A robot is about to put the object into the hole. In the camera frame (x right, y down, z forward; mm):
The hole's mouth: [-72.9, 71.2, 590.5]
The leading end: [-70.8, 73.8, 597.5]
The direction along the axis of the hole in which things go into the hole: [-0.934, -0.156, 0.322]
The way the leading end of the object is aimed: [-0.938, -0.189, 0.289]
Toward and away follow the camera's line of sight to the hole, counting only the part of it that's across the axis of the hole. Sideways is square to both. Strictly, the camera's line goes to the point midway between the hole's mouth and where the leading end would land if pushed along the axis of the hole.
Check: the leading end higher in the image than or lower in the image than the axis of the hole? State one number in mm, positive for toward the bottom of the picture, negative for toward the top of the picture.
1.0
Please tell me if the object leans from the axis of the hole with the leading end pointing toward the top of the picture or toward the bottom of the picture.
up
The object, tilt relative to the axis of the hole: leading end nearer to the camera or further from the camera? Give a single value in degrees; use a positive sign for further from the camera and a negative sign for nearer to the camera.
-2
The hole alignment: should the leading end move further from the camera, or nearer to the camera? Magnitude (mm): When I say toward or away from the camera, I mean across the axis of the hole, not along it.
7.7 mm nearer
